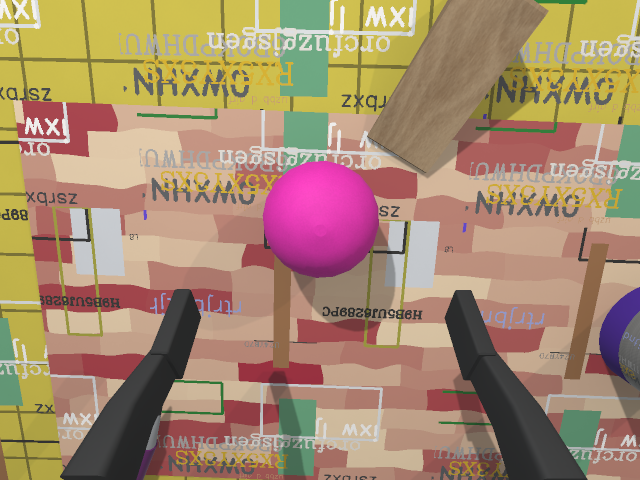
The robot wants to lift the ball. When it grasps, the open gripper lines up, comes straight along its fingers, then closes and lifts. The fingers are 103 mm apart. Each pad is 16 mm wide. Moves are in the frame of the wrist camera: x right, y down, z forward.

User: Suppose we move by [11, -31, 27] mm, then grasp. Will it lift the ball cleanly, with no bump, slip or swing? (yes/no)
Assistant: yes

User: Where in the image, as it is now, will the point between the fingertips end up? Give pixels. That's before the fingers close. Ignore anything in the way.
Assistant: [344, 228]
